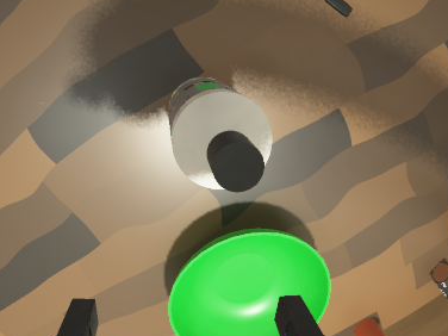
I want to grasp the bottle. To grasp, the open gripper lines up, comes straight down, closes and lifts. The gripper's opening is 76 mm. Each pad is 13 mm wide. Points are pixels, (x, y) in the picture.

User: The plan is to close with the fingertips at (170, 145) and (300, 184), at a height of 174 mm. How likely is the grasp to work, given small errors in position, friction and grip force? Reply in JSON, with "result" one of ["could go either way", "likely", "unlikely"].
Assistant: {"result": "could go either way"}
